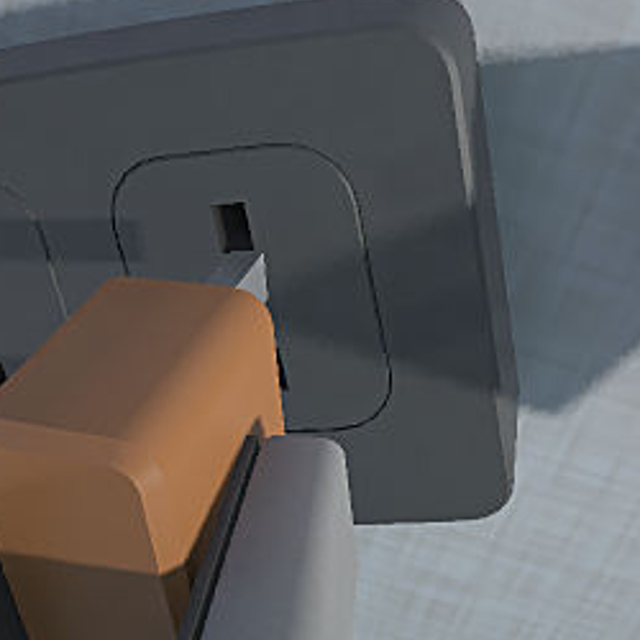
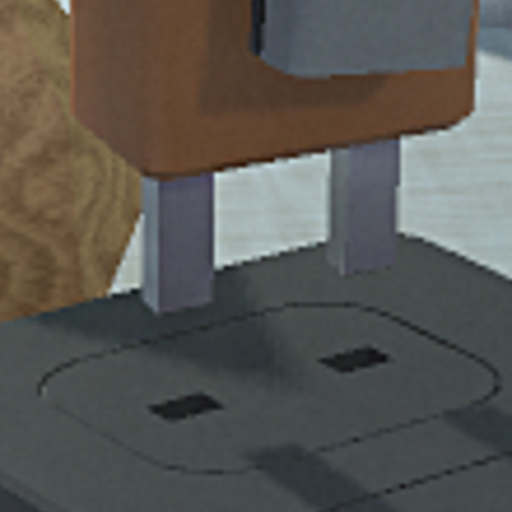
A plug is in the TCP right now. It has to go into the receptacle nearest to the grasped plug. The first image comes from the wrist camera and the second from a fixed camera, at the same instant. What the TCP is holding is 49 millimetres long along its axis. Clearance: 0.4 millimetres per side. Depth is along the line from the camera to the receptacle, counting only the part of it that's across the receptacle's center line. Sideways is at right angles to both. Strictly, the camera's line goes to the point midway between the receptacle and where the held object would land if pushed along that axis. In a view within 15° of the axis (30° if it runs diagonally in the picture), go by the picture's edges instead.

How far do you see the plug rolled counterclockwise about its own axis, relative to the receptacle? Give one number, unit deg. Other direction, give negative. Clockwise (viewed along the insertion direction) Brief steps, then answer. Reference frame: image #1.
Across its tip, its midline runs from (245, 348) to (274, 351)
Matched to the receptacle, that would run from (245, 350) to (274, 349)
So it's rolled about 8° clockwise
Final answer: -8
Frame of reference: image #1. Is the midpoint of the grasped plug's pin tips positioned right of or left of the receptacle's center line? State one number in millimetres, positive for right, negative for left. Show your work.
Tip at (259, 350), receptacle at (250, 301)
Gap along the axis ≈ 9.5 mm
Pushed straight in, it lands at (277, 314)
Its miss has a component of 29.9 px right
Scale that way ≈ 7.29 px/mm
Offset = 29.9 / 7.29 = 4.1 mm
Final answer: 4.1
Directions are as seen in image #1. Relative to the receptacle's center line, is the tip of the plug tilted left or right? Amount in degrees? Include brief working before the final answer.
Tip at (259, 350)
30 mm back along its center line: (167, 491)
If it were straight, that would be at (189, 497)
The difference has a component of 21.9 px left
At about 9.57 px/mm, that's 21.9 / 9.57 = 2.3 mm
Its tail end leans asin(2.3 / 30) = 4° that way, so its tip points right
Final answer: Right, 4°
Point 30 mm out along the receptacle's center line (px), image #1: (181, 428)
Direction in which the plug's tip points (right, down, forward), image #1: [0.10, -0.40, 0.91]
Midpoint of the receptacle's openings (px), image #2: (272, 383)
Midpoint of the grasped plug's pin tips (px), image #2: (270, 285)
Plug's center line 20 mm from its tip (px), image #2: (274, 111)
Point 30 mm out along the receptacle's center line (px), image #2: (271, 114)
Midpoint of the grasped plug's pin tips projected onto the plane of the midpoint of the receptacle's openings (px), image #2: (270, 368)
